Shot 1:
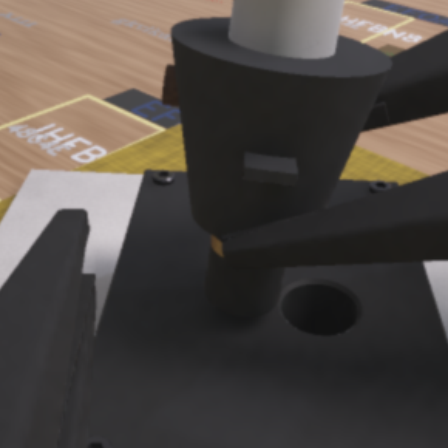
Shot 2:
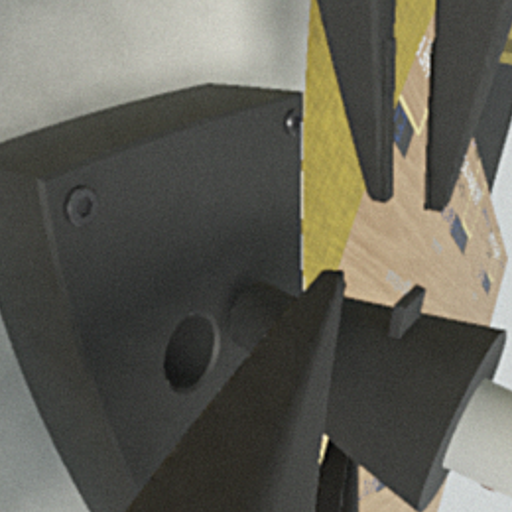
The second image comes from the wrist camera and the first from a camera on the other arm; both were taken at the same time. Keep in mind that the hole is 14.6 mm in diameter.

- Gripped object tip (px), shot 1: (241, 295)
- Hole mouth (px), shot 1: (319, 305)
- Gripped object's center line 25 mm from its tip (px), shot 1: (261, 173)
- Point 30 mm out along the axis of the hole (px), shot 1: (336, 168)
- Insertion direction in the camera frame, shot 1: [-0.05, 0.87, 0.49]
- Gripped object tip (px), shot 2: (249, 312)
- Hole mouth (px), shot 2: (193, 353)
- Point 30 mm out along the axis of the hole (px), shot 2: (332, 407)
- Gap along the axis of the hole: 2.7 mm
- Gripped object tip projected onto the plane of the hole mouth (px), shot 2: (239, 309)
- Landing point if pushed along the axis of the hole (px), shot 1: (240, 306)
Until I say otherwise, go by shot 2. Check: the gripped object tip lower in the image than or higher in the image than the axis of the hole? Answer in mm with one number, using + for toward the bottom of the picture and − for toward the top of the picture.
-11.2
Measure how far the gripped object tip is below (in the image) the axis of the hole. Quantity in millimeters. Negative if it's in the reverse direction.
-11.2
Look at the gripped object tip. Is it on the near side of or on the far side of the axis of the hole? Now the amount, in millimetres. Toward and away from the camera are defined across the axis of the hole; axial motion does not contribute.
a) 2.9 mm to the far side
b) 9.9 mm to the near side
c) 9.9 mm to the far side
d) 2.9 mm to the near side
c
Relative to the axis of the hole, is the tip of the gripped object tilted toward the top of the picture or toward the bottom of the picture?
Up
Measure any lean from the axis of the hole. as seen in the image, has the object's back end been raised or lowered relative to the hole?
it's been lowered.
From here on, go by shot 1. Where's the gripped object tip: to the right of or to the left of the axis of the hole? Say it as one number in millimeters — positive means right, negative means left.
-14.8
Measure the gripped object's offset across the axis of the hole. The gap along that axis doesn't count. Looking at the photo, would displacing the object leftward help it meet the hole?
No
